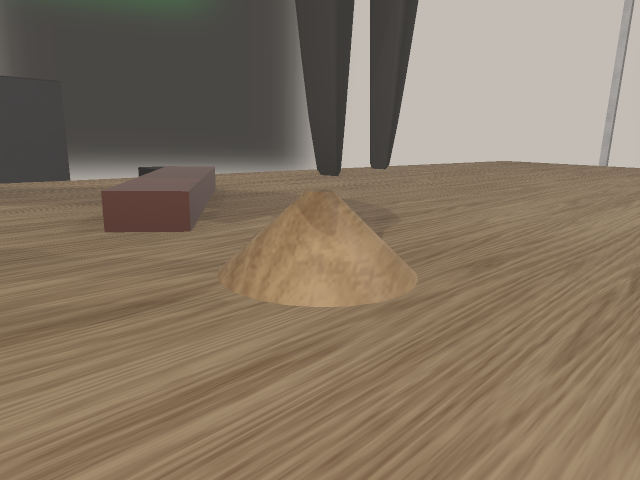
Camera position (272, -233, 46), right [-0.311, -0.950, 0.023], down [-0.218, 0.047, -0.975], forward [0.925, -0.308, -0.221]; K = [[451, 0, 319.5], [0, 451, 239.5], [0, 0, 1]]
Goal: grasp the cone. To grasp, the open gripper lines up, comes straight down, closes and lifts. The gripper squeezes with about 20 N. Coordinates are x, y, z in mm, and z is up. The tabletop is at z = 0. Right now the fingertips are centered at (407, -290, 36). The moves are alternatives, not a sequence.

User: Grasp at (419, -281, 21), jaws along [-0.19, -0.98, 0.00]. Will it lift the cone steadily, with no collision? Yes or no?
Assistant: No

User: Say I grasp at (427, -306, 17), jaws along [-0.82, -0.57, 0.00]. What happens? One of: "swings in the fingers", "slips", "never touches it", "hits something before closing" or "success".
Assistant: never touches it

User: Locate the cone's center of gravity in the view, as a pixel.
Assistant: (318, 248)

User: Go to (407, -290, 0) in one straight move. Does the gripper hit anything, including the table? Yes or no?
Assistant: Yes
